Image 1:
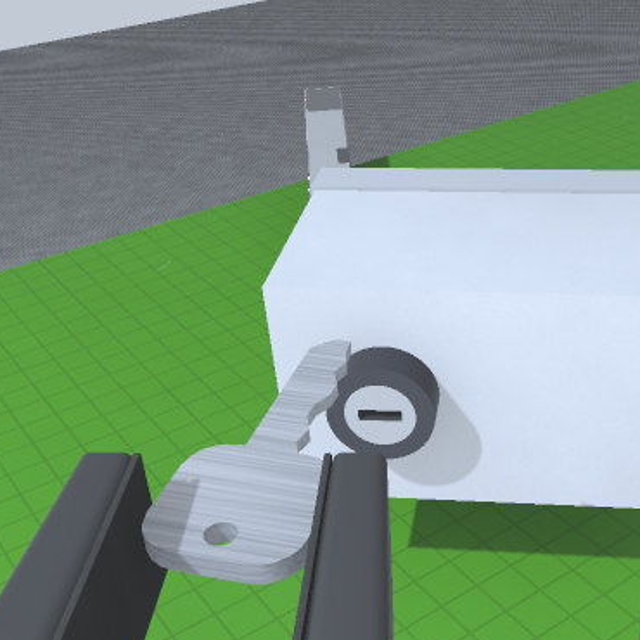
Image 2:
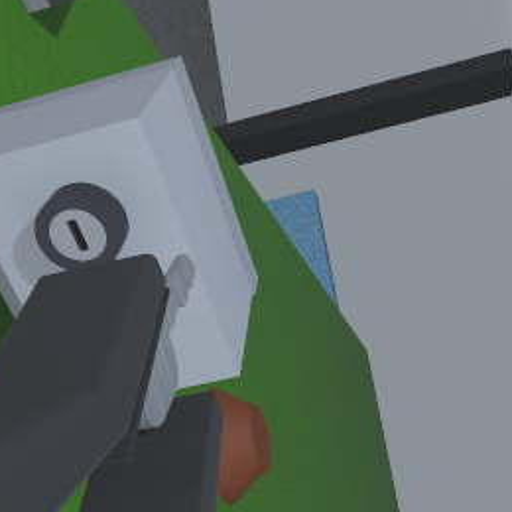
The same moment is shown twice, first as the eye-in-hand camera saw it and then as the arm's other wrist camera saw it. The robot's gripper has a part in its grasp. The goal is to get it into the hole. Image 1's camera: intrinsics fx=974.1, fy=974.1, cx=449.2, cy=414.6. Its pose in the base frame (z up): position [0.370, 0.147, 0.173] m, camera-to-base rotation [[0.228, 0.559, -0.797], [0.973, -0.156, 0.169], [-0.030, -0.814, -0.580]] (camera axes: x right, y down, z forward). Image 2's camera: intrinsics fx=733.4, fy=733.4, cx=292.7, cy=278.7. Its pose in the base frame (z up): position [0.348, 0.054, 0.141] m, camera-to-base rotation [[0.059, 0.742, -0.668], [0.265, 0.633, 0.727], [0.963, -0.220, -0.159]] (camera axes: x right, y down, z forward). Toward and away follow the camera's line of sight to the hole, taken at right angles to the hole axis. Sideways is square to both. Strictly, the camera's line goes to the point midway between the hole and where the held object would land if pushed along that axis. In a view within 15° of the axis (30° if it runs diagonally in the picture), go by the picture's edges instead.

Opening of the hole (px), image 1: (380, 415)
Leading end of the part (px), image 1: (343, 346)
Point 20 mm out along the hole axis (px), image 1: (362, 480)
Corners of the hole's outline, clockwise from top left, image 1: (357, 409), (401, 411), (402, 421), (358, 419)
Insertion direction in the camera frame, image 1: [0.10, -0.58, 0.81]
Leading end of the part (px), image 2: (189, 267)
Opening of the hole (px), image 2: (77, 235)
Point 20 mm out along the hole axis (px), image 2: (52, 274)
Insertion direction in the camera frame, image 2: [0.03, -0.50, 0.87]
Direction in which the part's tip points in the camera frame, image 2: [0.07, -0.38, 0.92]
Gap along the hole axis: 29.6 mm
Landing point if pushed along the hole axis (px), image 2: (208, 209)
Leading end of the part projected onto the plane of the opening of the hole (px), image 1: (375, 258)
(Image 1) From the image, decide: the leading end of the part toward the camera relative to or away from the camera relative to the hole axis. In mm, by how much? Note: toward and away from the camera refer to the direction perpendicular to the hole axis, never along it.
Toward, 32.7 mm
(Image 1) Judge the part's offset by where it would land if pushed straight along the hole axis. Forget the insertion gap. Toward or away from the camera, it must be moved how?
Away from the camera
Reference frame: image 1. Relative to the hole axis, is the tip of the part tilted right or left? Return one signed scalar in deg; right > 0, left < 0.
7.1
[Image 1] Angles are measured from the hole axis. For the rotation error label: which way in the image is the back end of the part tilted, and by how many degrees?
Left, 7.1°
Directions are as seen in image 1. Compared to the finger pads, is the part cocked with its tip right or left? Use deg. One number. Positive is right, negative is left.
13.4
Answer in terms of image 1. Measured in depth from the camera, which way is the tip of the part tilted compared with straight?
Toward the camera
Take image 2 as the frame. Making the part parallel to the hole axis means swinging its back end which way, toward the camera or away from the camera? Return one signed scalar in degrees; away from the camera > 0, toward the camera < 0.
5.3
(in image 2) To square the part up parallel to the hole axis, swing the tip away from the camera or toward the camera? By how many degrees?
Toward, 5.3°
